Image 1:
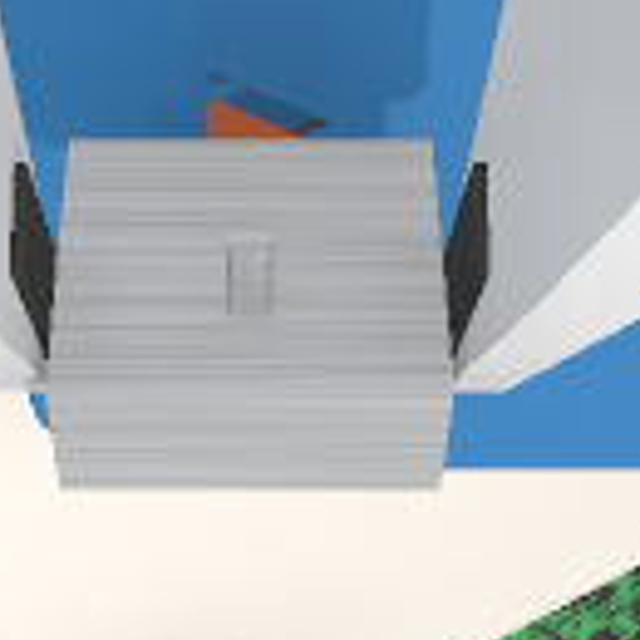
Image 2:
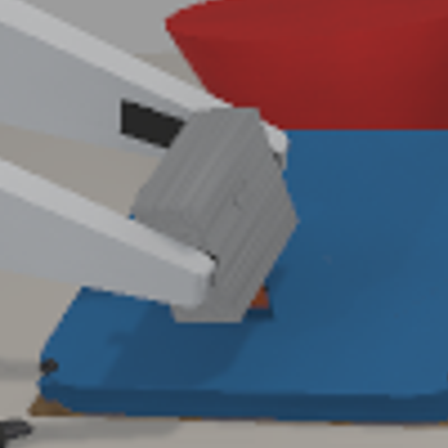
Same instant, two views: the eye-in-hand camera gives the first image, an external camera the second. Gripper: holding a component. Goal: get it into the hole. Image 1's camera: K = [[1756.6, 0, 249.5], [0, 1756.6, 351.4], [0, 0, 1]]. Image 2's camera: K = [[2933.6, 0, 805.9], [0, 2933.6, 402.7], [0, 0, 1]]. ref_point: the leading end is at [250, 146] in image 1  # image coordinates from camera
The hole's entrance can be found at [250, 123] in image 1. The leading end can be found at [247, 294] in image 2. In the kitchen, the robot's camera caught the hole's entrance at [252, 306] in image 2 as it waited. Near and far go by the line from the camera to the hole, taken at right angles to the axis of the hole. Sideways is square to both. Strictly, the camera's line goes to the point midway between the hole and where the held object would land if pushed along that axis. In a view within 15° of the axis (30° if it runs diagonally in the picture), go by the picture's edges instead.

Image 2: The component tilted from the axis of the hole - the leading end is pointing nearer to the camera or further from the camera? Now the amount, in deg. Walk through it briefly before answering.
If it were straight, the component would be seen about 56° from end-on
It's seen about 56° from end-on
Its rear end leans 56 - 56 = 0°
Final answer: 0°

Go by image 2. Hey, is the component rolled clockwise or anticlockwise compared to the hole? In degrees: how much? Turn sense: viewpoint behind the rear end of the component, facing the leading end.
0°

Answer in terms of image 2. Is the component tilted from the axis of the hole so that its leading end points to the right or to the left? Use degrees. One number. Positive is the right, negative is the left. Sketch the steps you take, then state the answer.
Leading end at [247, 294]
30 mm back along its center line: [206, 187]
If it were straight, that would be at [206, 186]
The difference has a component of 0.0 px to the right
At about 4.7 px/mm, that's 0.0 / 4.7 = 0.0 mm
Its rear end leans asin(0.0 / 30) = 0° that way
Final answer: 0

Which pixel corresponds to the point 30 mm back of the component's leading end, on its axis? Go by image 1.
[249, 373]

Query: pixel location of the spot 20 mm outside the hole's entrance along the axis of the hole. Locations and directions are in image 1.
[250, 265]

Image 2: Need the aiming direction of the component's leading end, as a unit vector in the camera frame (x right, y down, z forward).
[0.18, 0.75, 0.64]

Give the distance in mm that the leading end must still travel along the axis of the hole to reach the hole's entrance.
3.5 mm

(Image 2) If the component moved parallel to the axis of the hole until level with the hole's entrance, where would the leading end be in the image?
[252, 306]

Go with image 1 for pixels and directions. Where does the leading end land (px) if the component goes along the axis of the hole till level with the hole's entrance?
[250, 123]

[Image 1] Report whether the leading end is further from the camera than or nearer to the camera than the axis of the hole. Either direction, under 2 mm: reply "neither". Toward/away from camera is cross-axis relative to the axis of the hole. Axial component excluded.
neither
